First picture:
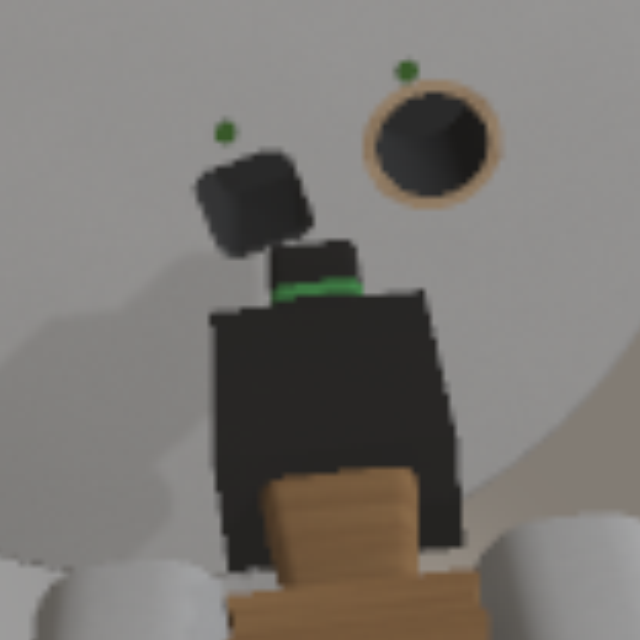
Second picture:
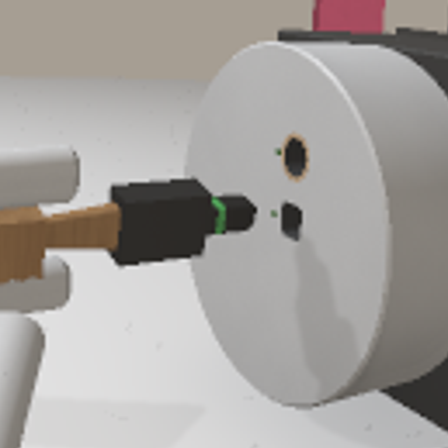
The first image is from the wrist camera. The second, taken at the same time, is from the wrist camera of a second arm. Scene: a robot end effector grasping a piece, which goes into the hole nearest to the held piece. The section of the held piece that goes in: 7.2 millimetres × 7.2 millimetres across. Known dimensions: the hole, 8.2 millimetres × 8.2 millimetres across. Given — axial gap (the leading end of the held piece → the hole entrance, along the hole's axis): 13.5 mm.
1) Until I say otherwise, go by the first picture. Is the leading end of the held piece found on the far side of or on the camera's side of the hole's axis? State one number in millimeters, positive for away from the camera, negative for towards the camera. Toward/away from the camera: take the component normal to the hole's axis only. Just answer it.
0.6

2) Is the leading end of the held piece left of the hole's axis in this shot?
no

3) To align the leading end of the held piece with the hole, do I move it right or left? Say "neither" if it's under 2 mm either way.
left

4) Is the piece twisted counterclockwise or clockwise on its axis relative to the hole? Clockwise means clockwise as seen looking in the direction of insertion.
clockwise

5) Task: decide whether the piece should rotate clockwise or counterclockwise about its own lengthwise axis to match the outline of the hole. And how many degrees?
counterclockwise, 14 deg
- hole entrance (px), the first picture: (254, 204)
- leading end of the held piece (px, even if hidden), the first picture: (313, 274)
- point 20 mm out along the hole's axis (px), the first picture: (260, 308)
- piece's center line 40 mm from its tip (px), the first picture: (345, 548)
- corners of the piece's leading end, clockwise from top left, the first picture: (276, 247), (344, 239), (350, 301), (282, 308)
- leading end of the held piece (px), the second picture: (249, 211)
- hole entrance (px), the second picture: (290, 221)
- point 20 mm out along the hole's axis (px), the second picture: (221, 229)
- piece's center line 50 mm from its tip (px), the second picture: (49, 232)
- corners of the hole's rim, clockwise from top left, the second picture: (282, 201), (301, 209), (299, 241), (280, 232)
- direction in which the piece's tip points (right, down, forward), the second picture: [0.82, -0.09, 0.57]
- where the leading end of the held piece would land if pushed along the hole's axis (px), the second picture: (296, 206)
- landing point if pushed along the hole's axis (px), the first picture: (305, 206)
